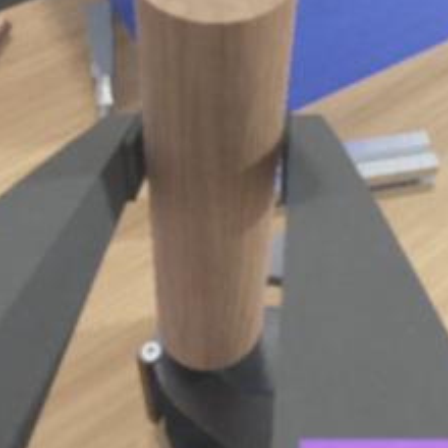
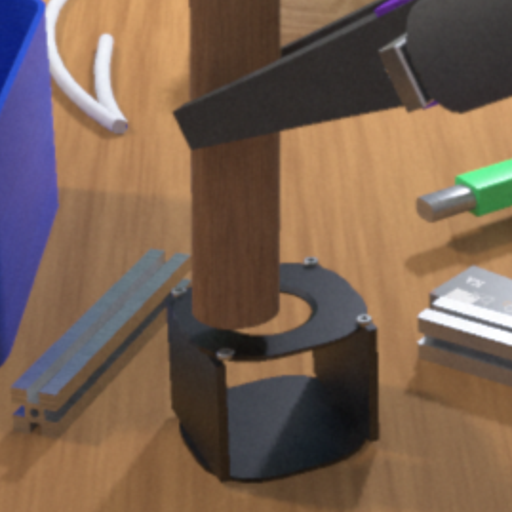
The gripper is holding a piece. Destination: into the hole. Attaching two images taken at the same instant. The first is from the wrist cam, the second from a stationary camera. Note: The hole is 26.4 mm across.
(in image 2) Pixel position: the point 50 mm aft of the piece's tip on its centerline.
[235, 146]

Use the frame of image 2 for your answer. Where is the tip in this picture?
[236, 308]

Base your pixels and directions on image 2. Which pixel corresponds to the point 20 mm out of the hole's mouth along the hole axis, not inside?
[264, 247]

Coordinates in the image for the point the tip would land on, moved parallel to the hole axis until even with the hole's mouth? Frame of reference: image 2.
[236, 329]

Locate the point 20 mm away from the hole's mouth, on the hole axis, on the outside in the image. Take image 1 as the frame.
[269, 290]

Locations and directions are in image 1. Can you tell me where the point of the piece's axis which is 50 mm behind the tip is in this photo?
[212, 194]

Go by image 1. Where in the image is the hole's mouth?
[267, 332]

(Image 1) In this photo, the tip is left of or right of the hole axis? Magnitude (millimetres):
left, 14 mm

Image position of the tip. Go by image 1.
[210, 316]

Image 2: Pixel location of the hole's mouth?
[266, 309]

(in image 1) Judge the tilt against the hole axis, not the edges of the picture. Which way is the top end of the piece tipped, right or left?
It's tipped right.

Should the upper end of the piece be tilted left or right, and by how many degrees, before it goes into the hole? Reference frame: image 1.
Left, 2 degrees

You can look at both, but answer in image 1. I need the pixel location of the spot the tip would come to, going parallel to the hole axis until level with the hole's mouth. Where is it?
[210, 330]

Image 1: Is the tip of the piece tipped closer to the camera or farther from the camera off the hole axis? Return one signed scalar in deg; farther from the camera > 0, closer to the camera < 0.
1

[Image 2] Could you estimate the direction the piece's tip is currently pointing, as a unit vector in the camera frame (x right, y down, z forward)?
[-0.03, 0.96, 0.27]

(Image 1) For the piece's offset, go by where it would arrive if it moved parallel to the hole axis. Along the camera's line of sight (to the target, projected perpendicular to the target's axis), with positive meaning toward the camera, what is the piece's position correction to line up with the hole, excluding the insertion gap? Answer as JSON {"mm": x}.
{"mm": 1}

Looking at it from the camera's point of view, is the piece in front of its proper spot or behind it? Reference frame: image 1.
behind

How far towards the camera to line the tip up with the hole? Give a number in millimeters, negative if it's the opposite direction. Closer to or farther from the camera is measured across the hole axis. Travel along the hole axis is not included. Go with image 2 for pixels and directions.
-11

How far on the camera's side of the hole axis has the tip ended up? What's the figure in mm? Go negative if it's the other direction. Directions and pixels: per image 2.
11

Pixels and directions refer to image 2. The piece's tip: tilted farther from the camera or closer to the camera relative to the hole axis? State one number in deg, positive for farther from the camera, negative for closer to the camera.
-1

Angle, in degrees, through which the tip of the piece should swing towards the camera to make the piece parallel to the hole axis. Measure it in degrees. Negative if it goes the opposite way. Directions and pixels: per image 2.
-1
